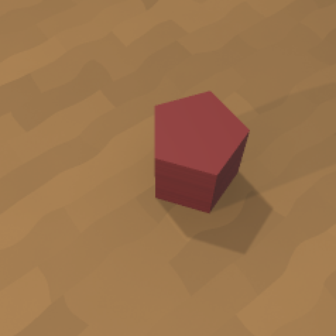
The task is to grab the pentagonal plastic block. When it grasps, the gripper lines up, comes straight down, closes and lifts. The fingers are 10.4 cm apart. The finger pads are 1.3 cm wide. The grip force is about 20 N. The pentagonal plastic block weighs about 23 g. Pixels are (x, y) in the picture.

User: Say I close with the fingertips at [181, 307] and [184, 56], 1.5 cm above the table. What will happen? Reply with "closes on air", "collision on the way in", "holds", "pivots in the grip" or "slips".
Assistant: holds
